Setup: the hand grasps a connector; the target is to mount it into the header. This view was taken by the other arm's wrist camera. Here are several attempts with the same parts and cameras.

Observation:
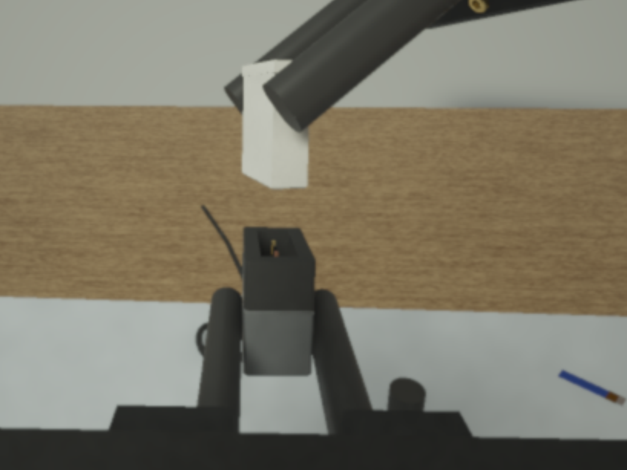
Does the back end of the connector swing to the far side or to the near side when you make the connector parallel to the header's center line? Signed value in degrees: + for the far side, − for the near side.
0

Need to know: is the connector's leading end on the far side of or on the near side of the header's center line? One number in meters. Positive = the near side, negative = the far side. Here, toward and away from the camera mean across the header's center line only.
0.0087

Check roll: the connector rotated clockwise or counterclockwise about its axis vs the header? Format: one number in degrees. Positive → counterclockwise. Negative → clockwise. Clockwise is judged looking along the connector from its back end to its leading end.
14

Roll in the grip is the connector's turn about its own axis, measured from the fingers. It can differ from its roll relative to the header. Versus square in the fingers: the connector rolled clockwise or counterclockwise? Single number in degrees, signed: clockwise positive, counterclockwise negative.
0
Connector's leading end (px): (271, 180)
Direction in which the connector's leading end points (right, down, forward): [-0.02, 0.99, 0.14]
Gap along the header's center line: 0.0149 m

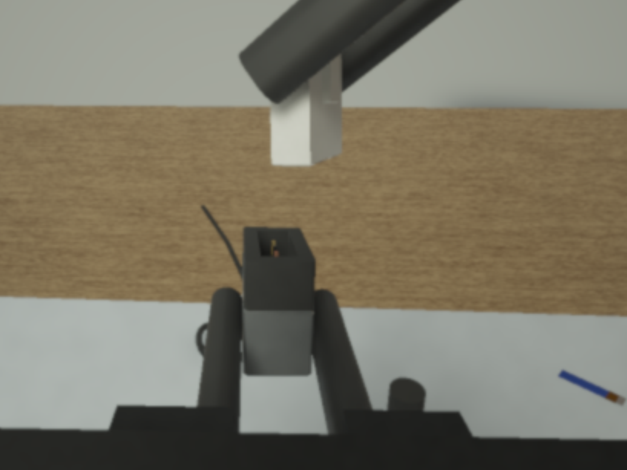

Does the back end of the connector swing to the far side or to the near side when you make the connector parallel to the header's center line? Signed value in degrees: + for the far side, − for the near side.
0

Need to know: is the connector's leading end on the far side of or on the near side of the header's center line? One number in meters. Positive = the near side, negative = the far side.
0.0149

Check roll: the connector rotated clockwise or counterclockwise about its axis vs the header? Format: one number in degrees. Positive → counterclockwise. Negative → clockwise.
-26

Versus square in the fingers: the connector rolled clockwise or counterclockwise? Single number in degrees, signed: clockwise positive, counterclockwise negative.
0
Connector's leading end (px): (309, 159)
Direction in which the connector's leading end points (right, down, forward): [0.03, 0.99, 0.14]
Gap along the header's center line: 0.0199 m

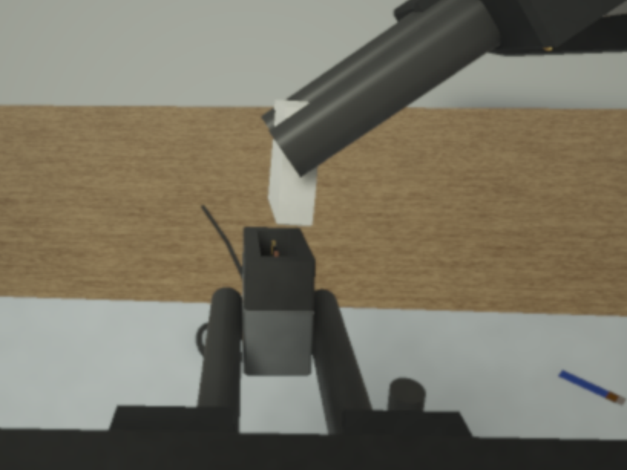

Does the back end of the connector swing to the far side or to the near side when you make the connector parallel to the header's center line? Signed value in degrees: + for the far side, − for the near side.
2

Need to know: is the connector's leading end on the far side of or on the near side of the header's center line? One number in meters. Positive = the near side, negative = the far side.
0.0030

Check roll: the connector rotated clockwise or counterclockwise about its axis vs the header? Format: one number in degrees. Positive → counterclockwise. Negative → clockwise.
1

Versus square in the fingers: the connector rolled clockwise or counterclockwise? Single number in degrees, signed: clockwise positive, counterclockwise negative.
-1
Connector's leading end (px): (288, 211)
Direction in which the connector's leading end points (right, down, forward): [-0.07, 0.98, 0.20]
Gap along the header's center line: 0.0074 m

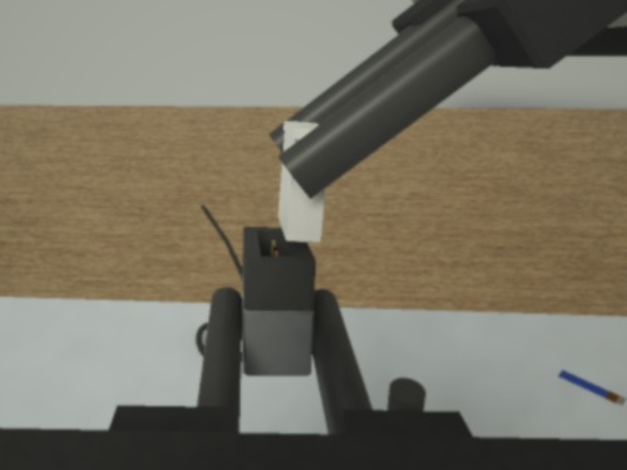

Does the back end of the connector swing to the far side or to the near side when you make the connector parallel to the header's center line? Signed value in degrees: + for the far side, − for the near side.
0

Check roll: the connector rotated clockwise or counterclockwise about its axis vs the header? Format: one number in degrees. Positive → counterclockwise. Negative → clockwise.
0

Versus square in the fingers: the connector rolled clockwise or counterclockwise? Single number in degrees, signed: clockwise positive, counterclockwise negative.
0
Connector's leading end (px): (297, 229)
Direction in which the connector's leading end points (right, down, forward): [-0.07, 0.98, 0.16]
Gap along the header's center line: 0.0030 m

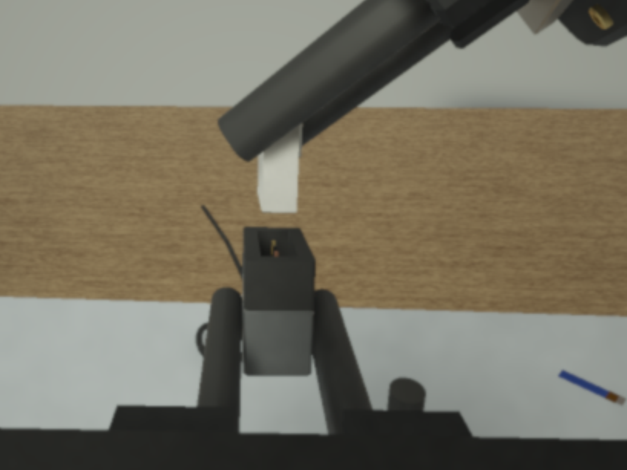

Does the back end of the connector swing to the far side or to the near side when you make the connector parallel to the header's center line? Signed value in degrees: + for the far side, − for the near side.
0

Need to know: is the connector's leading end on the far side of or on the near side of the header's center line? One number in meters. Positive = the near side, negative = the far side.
0.0001

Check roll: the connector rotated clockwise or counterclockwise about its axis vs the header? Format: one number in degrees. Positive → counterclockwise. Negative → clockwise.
0

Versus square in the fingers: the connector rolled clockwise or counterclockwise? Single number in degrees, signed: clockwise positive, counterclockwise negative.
-25
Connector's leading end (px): (275, 203)
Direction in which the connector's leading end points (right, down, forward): [-0.02, 0.99, 0.15]
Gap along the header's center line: 0.0086 m
